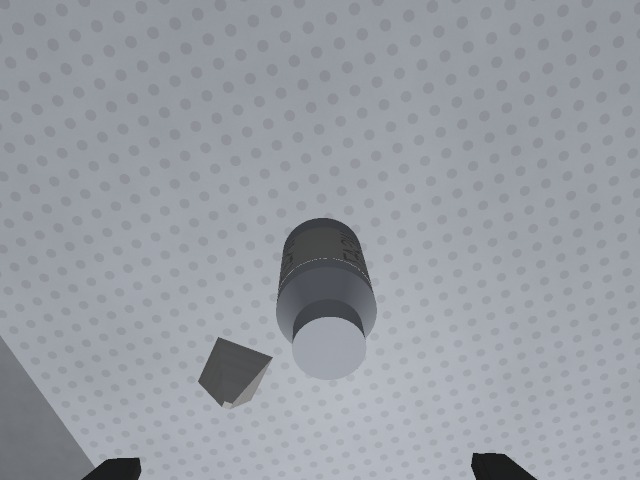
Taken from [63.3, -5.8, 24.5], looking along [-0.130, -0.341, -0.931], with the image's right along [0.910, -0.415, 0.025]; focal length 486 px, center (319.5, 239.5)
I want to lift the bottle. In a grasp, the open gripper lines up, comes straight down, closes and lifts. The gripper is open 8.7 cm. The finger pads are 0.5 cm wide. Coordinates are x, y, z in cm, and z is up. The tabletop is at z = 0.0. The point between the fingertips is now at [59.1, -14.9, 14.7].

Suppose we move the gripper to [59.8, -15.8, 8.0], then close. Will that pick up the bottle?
Yes.

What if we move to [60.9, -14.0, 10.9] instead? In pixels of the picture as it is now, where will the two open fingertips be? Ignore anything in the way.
[210, 332] and [479, 331]
